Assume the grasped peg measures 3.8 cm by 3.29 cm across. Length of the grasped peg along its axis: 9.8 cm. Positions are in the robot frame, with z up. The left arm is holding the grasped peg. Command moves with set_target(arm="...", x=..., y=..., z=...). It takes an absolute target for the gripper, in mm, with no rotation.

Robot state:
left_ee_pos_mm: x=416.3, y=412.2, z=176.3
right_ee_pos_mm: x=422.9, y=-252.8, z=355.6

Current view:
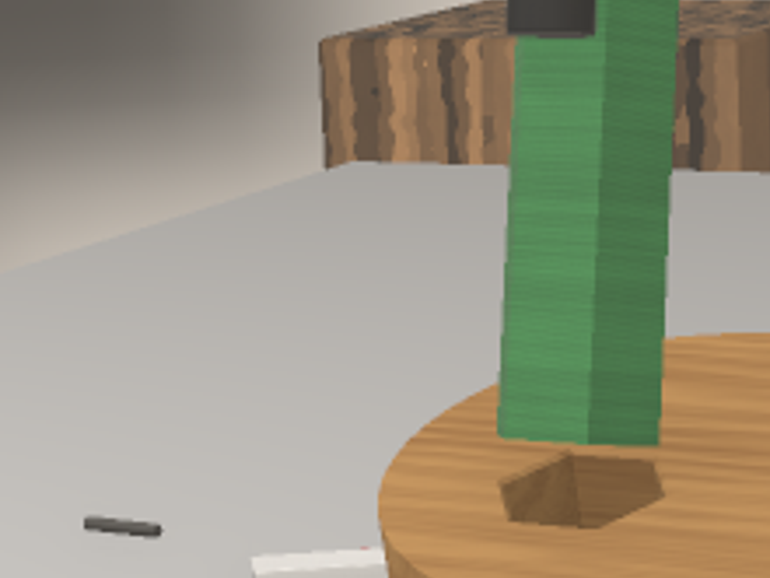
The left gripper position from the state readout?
x=416.3, y=412.2, z=176.3
